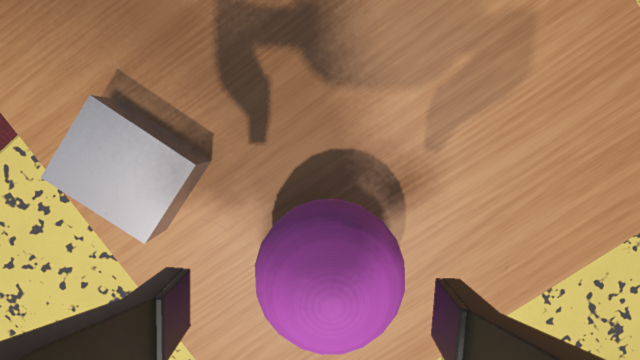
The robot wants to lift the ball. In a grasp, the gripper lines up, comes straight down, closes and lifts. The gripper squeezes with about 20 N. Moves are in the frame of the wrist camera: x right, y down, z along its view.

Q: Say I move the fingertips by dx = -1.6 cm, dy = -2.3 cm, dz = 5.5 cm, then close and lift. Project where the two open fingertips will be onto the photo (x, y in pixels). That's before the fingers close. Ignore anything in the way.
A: (198, 204) and (358, 211)

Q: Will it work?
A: No
